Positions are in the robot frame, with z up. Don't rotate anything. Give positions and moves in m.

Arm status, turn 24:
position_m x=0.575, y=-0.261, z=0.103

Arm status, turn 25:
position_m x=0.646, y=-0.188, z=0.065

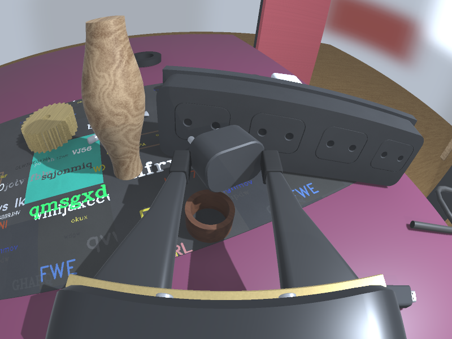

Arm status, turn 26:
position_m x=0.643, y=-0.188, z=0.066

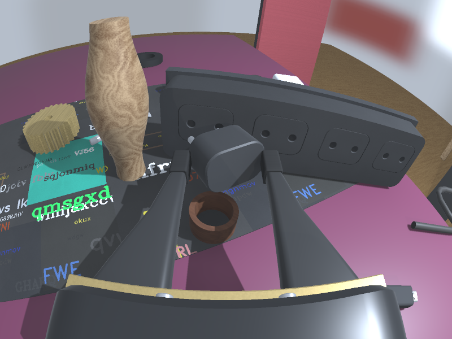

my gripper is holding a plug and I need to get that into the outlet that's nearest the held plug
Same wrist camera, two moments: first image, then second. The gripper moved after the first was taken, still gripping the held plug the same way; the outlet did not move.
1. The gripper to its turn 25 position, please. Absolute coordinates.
x=0.646, y=-0.188, z=0.065
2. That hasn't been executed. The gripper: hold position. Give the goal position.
x=0.643, y=-0.188, z=0.066
